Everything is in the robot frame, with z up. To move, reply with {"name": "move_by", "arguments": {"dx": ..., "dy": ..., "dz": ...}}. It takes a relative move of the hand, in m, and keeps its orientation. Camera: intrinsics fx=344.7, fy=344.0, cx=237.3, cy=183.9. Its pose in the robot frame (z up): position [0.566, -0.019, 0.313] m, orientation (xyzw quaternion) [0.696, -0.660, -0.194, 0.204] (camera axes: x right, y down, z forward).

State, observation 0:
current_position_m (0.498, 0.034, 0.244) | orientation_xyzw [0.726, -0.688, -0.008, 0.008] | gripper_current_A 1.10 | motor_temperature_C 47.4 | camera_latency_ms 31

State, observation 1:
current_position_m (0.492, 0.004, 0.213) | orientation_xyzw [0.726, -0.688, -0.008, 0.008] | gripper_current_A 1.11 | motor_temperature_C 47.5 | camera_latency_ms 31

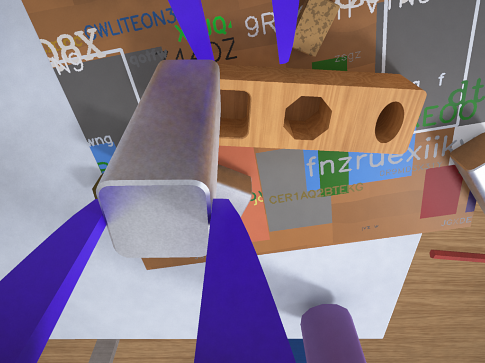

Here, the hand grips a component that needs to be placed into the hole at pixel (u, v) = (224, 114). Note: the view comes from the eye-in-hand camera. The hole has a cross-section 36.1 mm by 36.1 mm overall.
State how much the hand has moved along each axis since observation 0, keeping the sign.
(-0.006, -0.030, -0.031)
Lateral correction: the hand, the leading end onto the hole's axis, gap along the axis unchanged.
{"name": "move_by", "arguments": {"dx": -0.028, "dy": -0.020, "dz": 0.000}}
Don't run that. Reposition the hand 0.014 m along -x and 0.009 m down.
{"name": "move_by", "arguments": {"dx": -0.014, "dy": 0.000, "dz": -0.009}}
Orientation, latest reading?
[0.726, -0.688, -0.008, 0.008]
